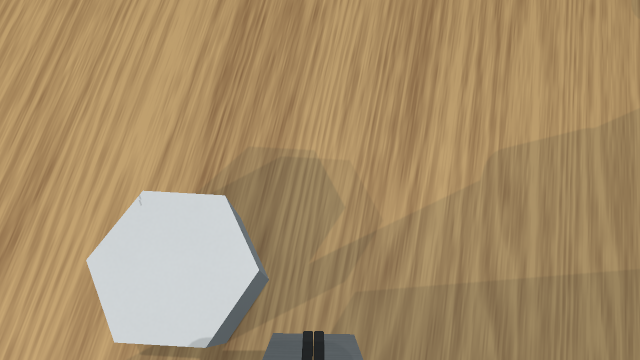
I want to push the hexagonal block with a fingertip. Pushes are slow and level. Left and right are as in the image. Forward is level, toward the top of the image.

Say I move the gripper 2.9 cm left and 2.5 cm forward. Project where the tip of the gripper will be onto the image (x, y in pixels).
(201, 255)

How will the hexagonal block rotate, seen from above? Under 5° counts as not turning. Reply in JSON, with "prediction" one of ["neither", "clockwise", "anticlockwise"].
{"prediction": "anticlockwise"}

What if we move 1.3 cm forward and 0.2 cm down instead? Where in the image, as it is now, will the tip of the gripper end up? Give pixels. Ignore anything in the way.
(313, 301)
